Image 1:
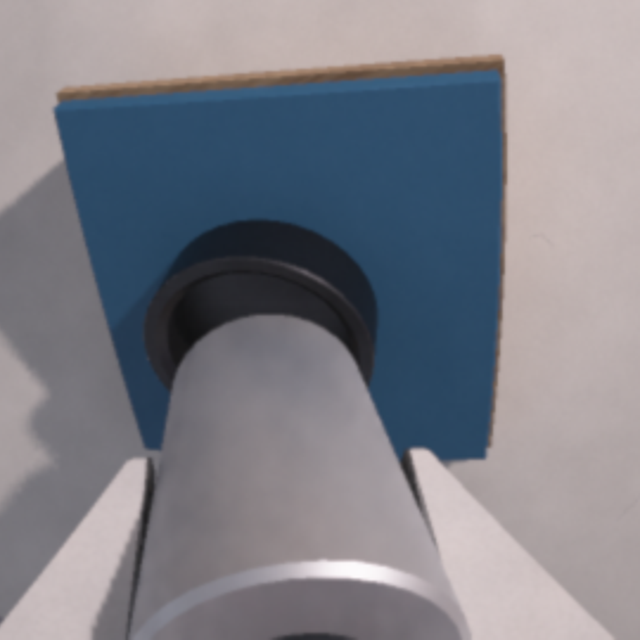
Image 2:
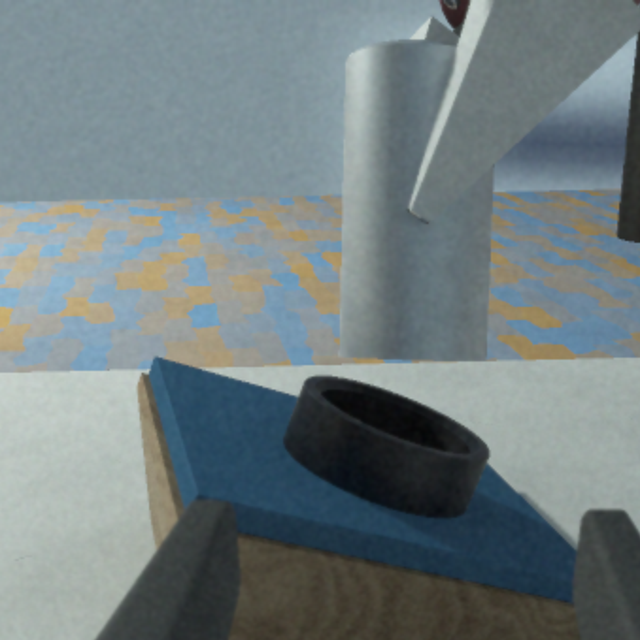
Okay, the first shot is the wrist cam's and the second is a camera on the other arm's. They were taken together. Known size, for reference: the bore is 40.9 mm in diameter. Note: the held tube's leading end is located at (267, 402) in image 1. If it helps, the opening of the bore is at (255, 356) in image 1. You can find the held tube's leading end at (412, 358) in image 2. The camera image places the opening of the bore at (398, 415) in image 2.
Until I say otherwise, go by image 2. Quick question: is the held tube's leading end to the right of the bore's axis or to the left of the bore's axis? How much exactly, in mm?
Left, 2 mm
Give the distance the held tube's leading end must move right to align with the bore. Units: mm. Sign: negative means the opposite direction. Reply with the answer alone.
2
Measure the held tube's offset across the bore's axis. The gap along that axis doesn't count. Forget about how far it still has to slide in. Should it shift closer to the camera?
Yes
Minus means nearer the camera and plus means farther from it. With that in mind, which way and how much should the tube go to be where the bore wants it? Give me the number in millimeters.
-5 mm
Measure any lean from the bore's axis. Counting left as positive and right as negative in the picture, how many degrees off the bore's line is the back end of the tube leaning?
20°
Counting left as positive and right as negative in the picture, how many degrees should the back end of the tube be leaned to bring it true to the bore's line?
-20°
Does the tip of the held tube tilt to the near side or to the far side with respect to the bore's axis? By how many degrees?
Near side, 8°
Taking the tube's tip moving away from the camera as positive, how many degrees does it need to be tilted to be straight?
8°
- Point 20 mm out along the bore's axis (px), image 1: (234, 420)
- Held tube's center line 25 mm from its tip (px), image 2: (415, 259)
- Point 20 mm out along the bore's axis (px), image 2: (427, 342)
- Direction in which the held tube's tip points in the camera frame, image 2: [-0.03, 0.99, 0.12]
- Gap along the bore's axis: 14 mm
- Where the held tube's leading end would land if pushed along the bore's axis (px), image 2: (393, 408)
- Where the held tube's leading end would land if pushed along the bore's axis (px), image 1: (279, 358)
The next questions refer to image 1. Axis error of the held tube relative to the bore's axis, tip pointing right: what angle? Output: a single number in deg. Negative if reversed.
-9
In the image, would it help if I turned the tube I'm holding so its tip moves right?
Yes
